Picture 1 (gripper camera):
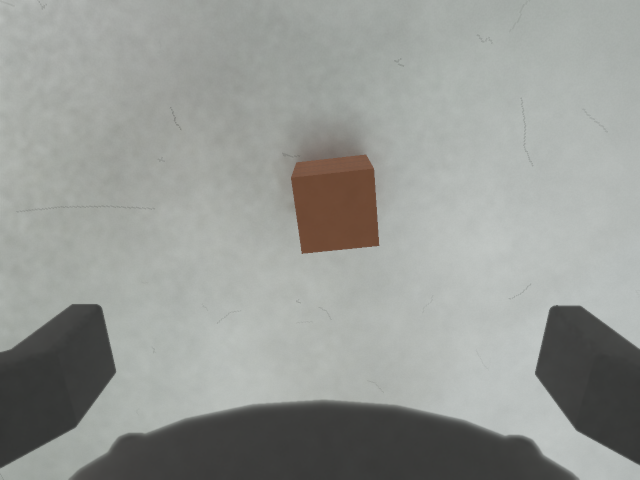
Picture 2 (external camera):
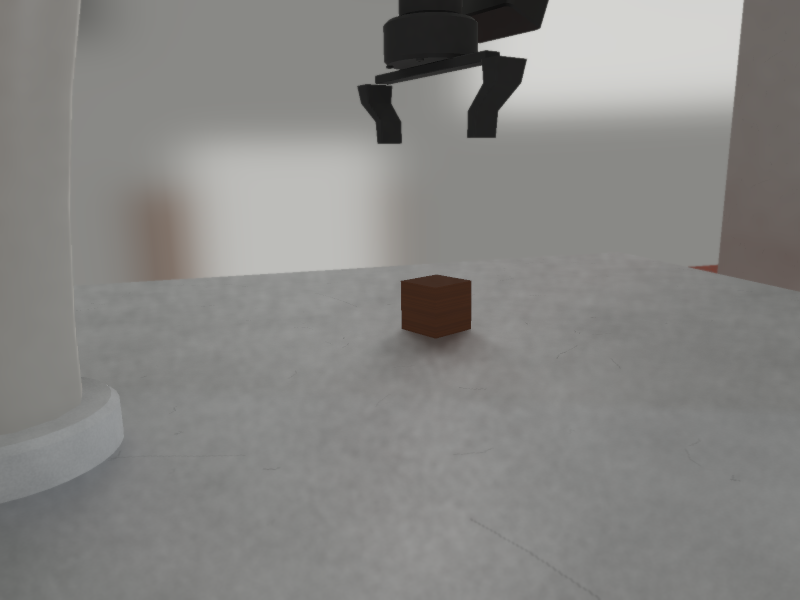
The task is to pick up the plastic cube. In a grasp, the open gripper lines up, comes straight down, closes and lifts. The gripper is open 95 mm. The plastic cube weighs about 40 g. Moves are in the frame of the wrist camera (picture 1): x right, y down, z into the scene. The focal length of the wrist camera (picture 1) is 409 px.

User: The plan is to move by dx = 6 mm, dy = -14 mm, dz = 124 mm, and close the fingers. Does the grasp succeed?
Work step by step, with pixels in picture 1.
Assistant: Open fingertips: (242, 256) and (424, 256)
Their height above the table: 11 mm
Way in: clear.
Between the pads: nothing. They close 3 mm to the side of it.
Answer: No.
